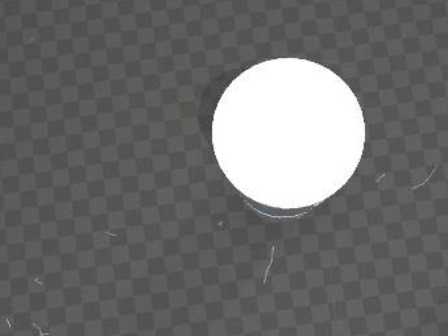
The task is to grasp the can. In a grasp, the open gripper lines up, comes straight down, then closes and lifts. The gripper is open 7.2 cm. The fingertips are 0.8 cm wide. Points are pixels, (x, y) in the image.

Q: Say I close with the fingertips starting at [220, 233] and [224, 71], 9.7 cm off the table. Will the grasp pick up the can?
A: No.
